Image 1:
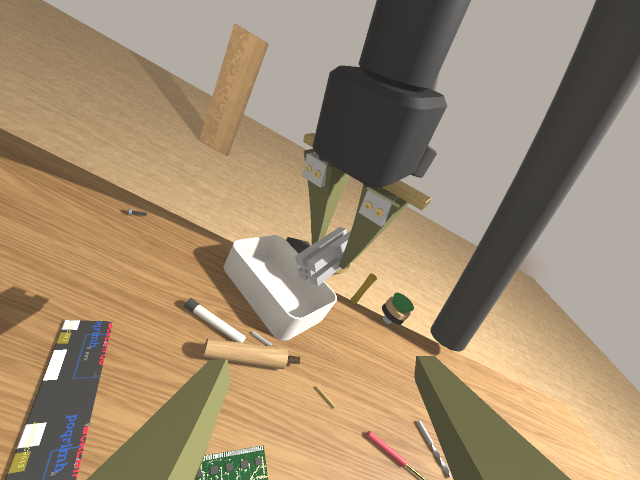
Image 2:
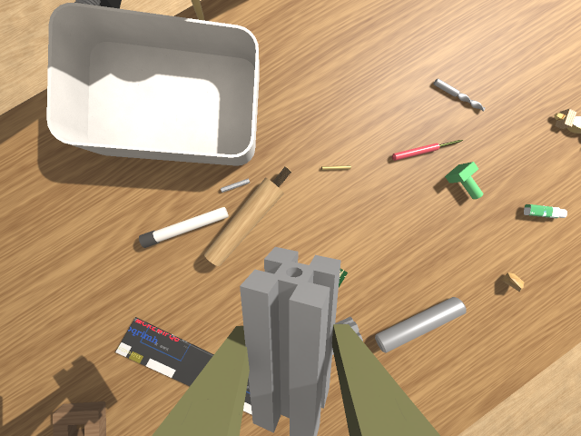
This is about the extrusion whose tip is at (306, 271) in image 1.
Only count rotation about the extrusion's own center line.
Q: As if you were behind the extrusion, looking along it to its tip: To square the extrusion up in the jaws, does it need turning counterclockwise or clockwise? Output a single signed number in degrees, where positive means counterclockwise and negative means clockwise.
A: 22
